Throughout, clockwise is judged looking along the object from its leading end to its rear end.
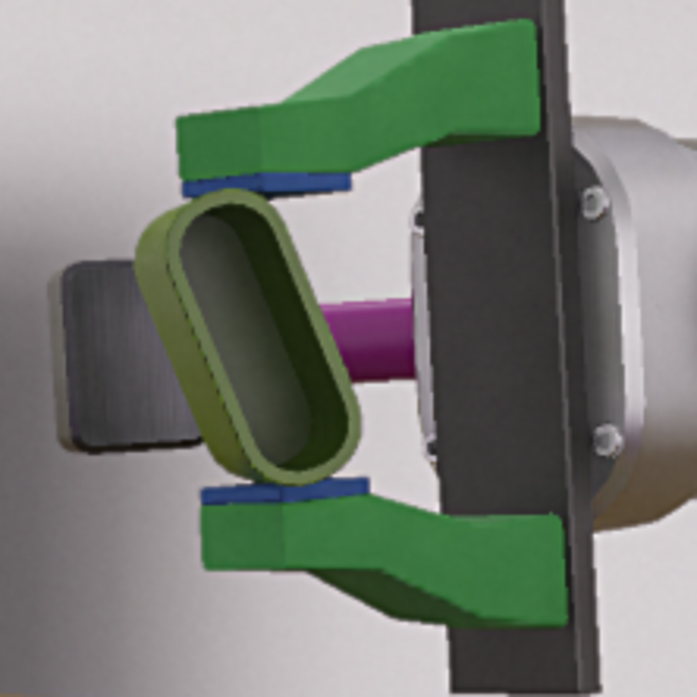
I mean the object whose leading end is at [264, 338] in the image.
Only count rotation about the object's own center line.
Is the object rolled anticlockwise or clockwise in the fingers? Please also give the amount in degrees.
19° anticlockwise
